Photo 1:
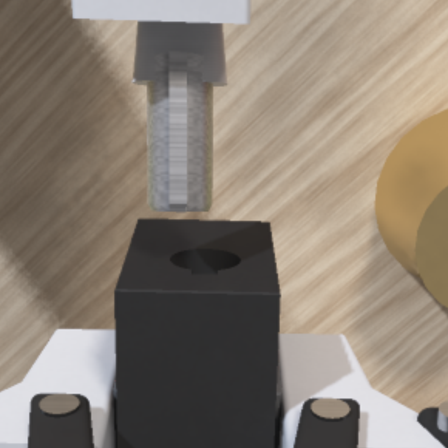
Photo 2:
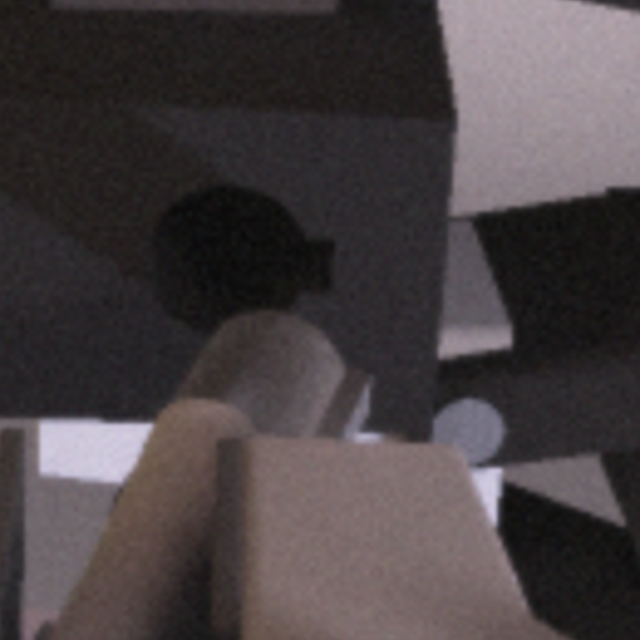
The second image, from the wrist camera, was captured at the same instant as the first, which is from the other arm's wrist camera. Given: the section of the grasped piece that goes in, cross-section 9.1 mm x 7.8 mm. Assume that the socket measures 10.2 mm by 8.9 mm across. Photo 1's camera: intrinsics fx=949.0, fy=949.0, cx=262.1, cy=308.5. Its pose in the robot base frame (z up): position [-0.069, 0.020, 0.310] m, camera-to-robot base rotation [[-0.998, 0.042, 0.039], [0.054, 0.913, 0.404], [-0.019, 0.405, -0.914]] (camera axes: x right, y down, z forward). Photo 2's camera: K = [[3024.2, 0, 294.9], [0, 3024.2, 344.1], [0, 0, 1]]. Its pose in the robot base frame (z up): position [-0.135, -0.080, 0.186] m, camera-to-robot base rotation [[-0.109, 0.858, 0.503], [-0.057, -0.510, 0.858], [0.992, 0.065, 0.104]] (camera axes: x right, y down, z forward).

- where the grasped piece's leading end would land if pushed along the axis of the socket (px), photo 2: [275, 315]
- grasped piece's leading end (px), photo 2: [276, 371]
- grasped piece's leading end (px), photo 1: [180, 211]
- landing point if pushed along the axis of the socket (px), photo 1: [179, 265]
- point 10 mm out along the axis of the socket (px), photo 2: [226, 341]
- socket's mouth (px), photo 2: [227, 261]
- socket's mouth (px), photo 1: [205, 259]
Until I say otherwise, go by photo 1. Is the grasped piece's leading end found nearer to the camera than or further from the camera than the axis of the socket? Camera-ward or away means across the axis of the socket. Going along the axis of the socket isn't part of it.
nearer
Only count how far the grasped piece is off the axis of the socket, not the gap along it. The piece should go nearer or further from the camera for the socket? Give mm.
Further, 2.7 mm.
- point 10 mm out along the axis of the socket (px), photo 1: [206, 181]
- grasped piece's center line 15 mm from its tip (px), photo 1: [180, 83]
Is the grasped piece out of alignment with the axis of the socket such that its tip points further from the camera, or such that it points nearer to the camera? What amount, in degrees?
14° nearer
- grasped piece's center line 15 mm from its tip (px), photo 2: [204, 505]
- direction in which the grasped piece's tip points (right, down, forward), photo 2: [0.23, -0.42, 0.88]
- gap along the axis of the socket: 6.9 mm
